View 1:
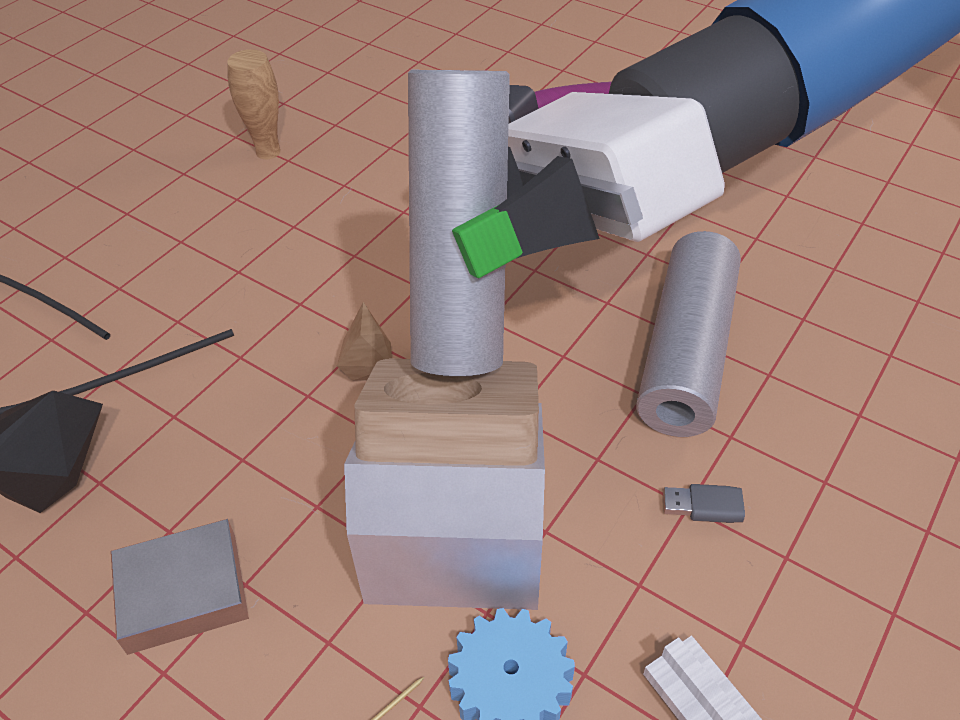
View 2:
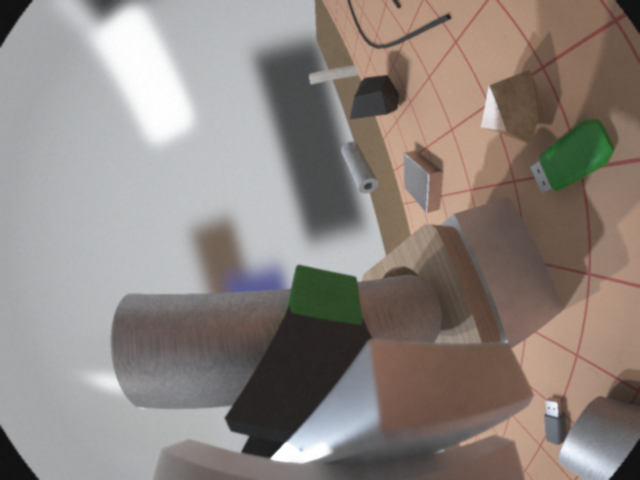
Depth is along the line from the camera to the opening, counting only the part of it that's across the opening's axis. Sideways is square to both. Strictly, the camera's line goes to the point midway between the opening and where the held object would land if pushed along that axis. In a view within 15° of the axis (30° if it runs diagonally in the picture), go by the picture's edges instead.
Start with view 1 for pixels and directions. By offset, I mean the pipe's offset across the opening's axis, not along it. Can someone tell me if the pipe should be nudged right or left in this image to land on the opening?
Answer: It should be nudged left.
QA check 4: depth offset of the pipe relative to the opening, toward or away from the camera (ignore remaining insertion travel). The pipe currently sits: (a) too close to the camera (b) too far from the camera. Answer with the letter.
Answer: b
